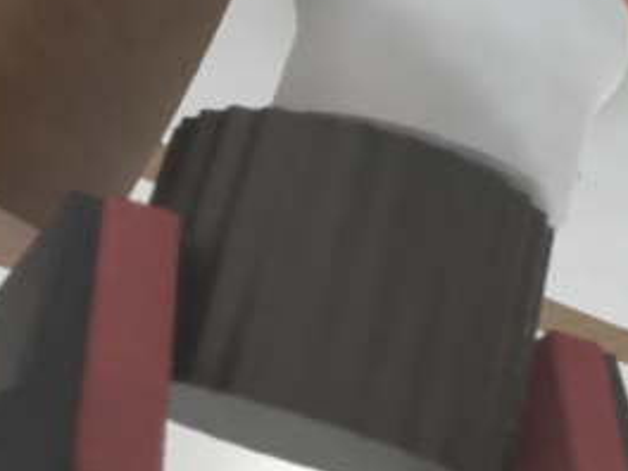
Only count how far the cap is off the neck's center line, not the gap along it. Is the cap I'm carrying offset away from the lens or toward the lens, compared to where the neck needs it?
It's offset toward the lens.
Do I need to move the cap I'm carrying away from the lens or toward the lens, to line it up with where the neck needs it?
I need to move it away from the lens.
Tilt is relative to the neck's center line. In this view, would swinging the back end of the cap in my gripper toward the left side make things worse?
No
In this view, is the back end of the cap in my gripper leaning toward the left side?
No
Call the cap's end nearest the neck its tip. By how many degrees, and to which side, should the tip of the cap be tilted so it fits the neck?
2.2° to the right
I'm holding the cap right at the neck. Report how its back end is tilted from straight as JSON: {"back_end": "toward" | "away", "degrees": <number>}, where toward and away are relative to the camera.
{"back_end": "toward", "degrees": 3.3}
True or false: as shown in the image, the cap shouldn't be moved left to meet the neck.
True
